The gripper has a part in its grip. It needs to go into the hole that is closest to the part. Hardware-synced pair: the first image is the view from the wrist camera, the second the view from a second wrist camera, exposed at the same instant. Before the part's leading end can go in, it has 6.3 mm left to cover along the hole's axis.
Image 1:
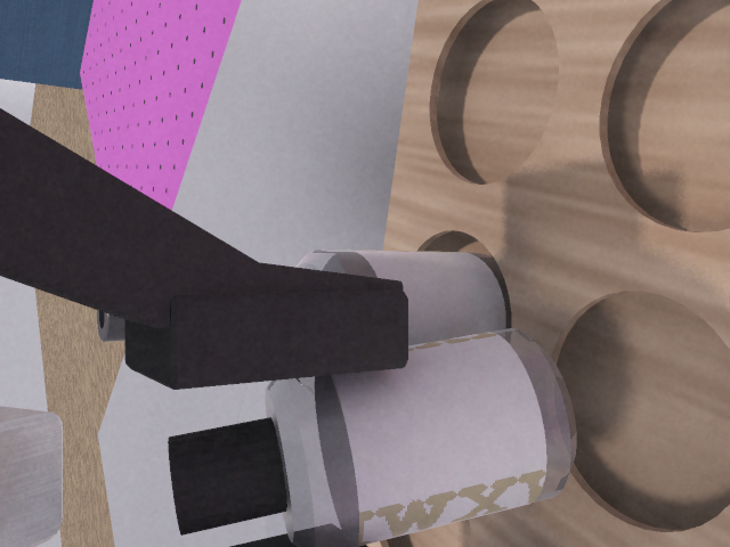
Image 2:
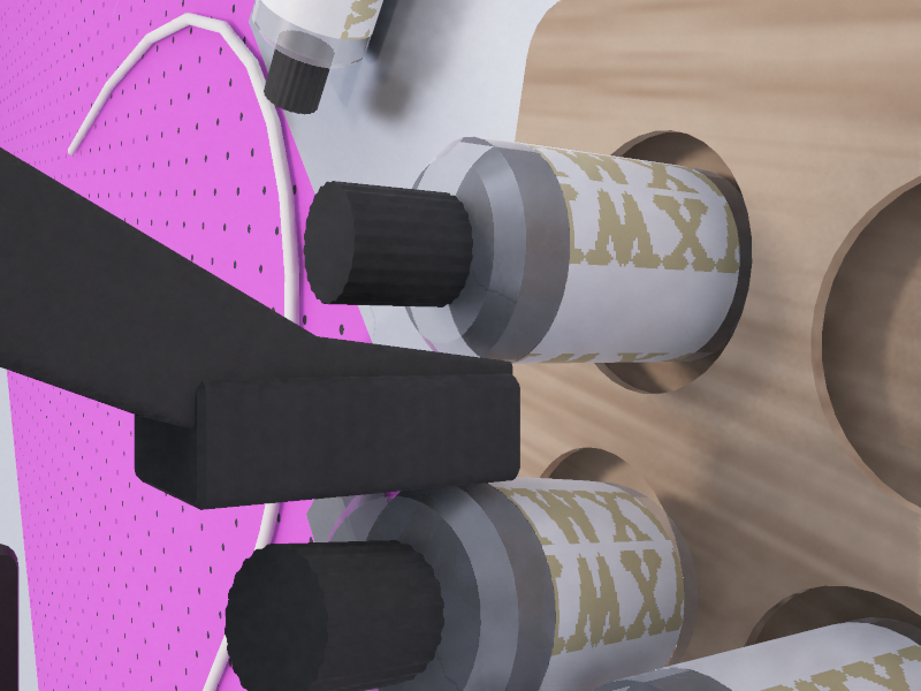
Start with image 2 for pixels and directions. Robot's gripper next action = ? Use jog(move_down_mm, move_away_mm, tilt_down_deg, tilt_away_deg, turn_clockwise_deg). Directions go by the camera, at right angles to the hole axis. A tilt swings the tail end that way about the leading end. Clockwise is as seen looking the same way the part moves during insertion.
jog(-2.1, 10.0, 2, 20, 0)
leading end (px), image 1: [538, 408]
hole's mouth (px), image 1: [635, 408]
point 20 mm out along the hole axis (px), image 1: [519, 428]
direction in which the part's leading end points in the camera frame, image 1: [0.96, -0.14, 0.25]
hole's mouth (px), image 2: [594, 569]
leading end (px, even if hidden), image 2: [611, 586]
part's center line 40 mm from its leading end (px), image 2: [342, 616]
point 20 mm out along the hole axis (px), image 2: [453, 593]
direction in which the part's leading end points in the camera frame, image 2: [0.62, 0.14, 0.77]
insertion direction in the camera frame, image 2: [0.84, 0.00, 0.54]
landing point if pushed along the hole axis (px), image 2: [653, 578]
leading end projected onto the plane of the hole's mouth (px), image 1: [571, 403]
